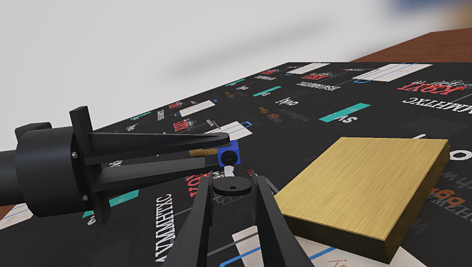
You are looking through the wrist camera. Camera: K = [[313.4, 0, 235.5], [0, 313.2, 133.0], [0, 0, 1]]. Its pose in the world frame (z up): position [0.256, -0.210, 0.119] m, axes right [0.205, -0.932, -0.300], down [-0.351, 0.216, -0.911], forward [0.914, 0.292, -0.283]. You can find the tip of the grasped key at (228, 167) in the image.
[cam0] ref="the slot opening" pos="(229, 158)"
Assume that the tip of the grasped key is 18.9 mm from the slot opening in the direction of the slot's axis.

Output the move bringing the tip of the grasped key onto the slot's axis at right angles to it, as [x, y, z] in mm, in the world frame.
[0.2, -0.7, -0.4]

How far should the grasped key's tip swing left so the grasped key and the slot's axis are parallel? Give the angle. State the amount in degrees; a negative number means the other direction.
-2

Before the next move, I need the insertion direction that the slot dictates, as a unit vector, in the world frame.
[0.96, 0.27, -0.02]

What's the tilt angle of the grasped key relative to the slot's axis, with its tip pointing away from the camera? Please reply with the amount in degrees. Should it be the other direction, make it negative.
2

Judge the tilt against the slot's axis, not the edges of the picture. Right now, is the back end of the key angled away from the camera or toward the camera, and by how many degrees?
Toward the camera, 2 degrees

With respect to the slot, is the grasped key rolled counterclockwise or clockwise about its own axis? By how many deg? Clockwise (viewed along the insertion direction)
Unclear from this view: somewhere between 29° clockwise and 1° clockwise. A closer look or another angle would help.

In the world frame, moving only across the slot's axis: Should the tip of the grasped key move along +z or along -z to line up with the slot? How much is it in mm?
0.4 mm -z

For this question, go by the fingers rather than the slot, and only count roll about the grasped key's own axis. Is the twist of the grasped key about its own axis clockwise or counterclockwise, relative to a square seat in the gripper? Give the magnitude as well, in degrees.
Can't tell exactly from this view: somewhere between 12° clockwise and 16° counterclockwise. I'd look again from closer, or from another side.

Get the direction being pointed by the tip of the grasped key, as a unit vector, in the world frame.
[0.95, 0.31, -0.04]

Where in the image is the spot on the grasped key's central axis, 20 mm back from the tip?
(230, 177)

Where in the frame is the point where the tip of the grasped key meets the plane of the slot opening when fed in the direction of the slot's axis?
(228, 158)

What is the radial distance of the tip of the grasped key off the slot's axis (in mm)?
0.8
